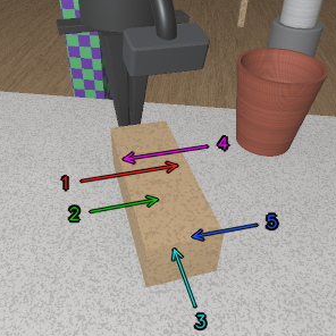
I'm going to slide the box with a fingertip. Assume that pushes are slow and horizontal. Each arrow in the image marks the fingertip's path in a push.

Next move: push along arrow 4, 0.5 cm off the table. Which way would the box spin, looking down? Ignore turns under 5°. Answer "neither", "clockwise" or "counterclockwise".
counterclockwise
